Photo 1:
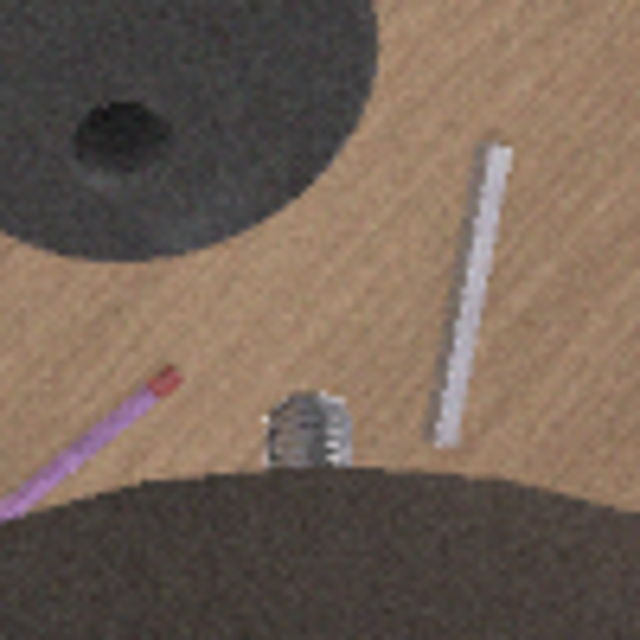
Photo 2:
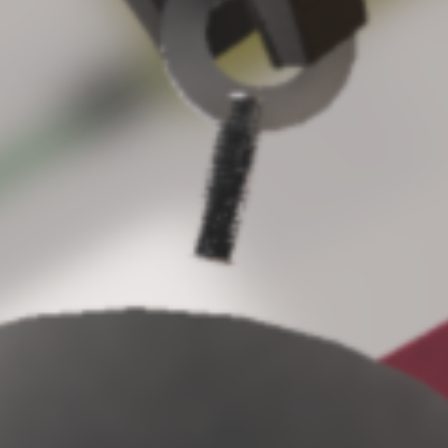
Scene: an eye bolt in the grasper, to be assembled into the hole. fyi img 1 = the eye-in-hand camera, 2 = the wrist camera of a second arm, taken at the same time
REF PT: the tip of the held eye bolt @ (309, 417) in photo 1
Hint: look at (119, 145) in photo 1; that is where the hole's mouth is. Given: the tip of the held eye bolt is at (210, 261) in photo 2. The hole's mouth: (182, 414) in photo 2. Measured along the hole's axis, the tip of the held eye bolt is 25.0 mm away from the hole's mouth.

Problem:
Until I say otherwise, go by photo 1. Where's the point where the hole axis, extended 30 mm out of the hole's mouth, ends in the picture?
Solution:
(191, 364)
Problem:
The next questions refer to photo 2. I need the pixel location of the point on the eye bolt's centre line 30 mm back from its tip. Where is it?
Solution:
(248, 84)
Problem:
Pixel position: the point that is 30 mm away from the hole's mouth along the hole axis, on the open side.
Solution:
(181, 204)
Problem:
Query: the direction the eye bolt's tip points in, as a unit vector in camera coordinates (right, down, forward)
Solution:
[-0.21, 0.97, 0.07]
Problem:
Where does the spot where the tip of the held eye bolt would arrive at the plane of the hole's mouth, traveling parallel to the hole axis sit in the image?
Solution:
(211, 414)
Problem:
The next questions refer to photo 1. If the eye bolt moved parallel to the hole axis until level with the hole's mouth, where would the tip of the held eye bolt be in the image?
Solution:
(240, 243)
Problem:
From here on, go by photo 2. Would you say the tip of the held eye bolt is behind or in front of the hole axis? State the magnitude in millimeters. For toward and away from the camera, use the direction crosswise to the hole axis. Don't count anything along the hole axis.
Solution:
behind, 19 mm
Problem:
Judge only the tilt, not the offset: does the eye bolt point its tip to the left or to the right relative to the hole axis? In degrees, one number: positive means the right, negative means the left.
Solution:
-13
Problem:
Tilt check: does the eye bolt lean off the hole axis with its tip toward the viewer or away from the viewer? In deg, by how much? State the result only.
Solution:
away, 11°
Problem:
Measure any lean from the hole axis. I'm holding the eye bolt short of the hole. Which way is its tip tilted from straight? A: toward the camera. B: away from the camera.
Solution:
B
